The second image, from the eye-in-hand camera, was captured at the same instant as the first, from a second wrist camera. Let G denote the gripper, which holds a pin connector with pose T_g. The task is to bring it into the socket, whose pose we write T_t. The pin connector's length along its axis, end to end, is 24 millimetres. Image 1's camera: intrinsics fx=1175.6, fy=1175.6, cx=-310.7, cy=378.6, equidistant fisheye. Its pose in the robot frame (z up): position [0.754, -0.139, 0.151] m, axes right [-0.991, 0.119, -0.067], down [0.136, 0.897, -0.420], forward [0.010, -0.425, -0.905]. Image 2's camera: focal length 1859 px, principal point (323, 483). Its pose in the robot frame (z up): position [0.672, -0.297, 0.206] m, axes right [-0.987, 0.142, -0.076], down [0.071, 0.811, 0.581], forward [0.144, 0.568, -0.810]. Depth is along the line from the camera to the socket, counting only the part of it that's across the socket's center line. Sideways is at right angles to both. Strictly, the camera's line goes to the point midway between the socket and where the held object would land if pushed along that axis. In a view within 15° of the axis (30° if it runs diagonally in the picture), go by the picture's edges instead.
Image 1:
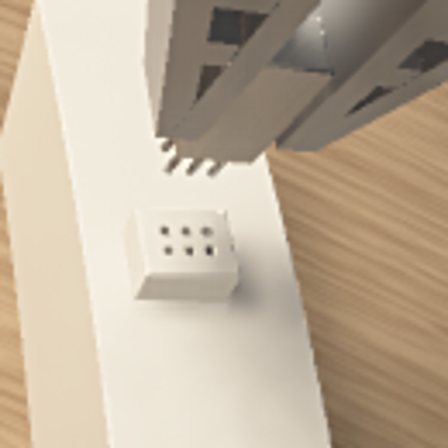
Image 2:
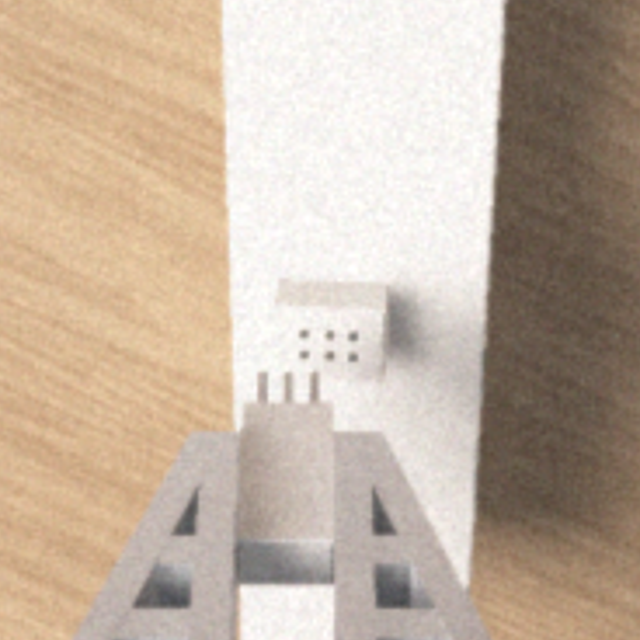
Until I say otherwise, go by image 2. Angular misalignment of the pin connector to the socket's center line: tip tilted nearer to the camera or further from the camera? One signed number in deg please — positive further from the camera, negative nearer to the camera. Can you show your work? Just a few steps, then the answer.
Tip at (289, 384)
20 mm back along its center line: (286, 529)
If it were straight, that would be at (268, 505)
The difference has a component of 23.4 px further from the camera
At about 8.9 px/mm, that's 23.4 / 8.9 = 2.6 mm
Its rear end leans asin(2.6 / 20) = 7° that way, so its tip points nearer to the camera
Answer: -7

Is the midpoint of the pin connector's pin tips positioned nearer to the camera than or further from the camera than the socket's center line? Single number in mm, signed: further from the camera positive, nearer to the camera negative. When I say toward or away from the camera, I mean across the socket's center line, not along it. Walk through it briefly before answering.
Image 2: tip at (289, 384), socket at (329, 346)
Image 1: tip at (188, 161), socket at (188, 240)
Let g be the gap along the axis, d the offset away from image 2's camera, and s the offset to the right in image 2
s ≈ -3.5 mm
In image 2 it looks 4.2 mm out along the axis: 0.53 g + 0.85 d + 0.01 s = 4.2
In image 1 it looks 7.3 mm out along the axis: 0.6 g - 0.71 d + 0.37 s = 7.3
Solving: g = 11.6 mm, d = -2.3 mm
Answer: -2.3

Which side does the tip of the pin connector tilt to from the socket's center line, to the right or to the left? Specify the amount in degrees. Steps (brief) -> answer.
Tip at (289, 384)
20 mm back along its center line: (286, 529)
If it were straight, that would be at (268, 505)
The difference has a component of 21.0 px to the right
At about 11.17 px/mm, that's 21.0 / 11.17 = 1.9 mm
Its rear end leans asin(1.9 / 20) = 5° that way, so its tip points to the left
Answer: left, 5°

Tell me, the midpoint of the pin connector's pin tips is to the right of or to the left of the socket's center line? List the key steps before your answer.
Tip at (289, 384), socket at (329, 346)
Gap along the axis ≈ 11.7 mm
Pushed straight in, it lands at (299, 323)
Its miss has a component of 33.5 px to the left
Scale that way ≈ 9.69 px/mm
Offset = 33.5 / 9.69 = 3.5 mm
Answer: left

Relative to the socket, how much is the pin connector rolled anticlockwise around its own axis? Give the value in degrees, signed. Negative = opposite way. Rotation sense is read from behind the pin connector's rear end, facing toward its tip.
0

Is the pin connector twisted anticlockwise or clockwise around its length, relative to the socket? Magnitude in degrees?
0°
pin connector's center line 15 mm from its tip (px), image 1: (246, 90)
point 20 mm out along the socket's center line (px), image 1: (245, 135)
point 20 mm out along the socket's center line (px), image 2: (314, 456)
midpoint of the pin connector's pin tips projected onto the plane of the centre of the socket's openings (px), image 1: (158, 220)

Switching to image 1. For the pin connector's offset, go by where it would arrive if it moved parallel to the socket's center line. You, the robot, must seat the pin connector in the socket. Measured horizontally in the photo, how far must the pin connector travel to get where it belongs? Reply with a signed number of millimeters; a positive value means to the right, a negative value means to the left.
+4.1 mm
